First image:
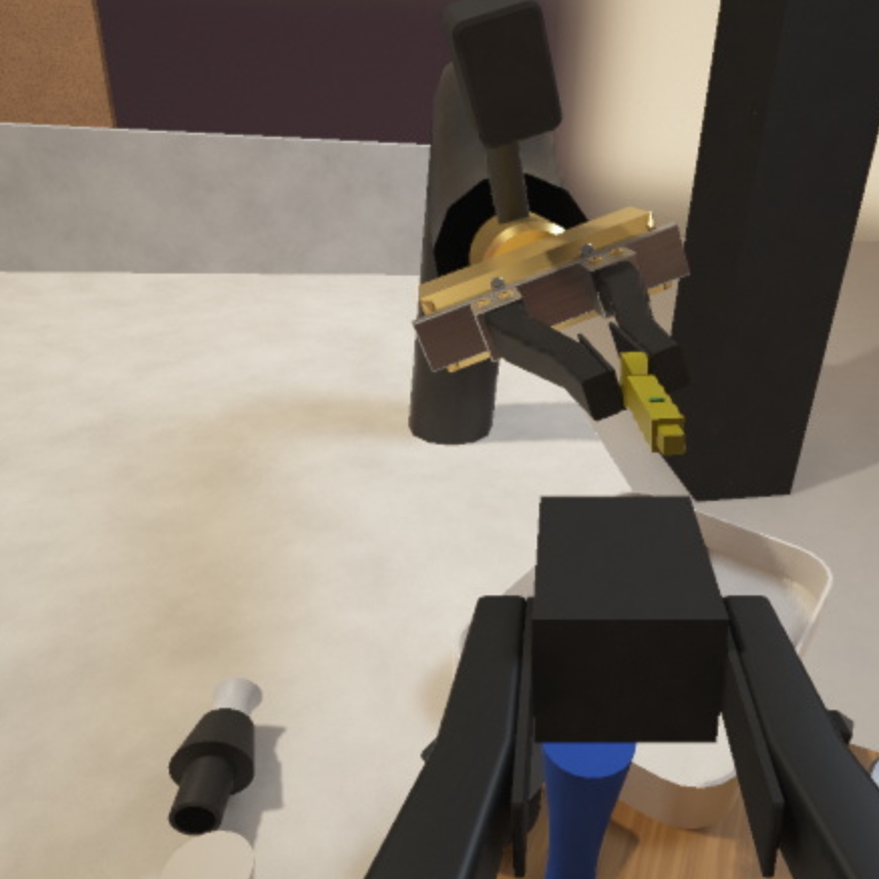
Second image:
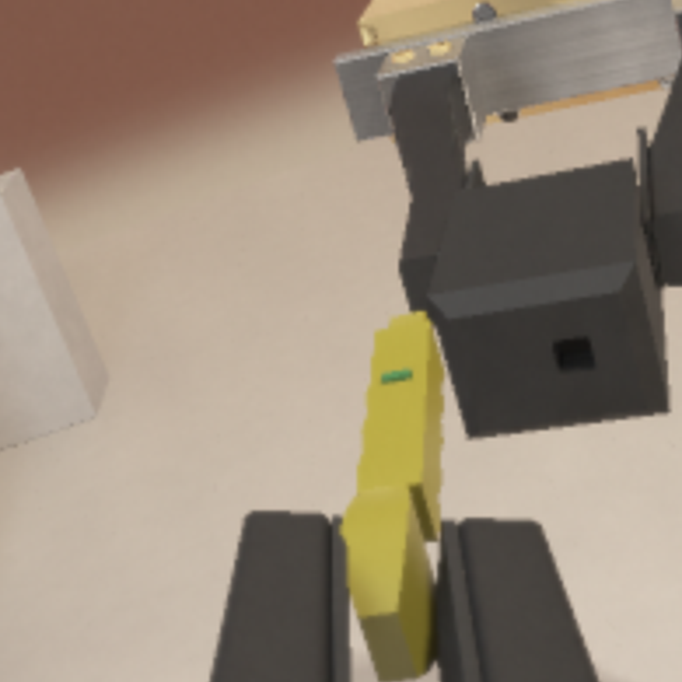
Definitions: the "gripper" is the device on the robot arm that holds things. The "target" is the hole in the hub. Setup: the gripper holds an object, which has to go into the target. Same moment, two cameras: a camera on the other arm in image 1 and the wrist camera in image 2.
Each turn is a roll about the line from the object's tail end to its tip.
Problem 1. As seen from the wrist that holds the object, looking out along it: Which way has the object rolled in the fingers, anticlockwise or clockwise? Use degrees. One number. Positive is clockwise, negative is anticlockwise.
-17.6
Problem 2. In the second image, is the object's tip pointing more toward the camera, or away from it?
Away
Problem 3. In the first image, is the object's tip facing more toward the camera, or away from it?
Toward
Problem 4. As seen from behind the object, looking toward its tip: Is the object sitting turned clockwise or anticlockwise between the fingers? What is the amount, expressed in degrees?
Anticlockwise, 17.6°
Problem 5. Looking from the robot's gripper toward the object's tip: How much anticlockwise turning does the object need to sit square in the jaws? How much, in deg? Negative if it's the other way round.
-17.6
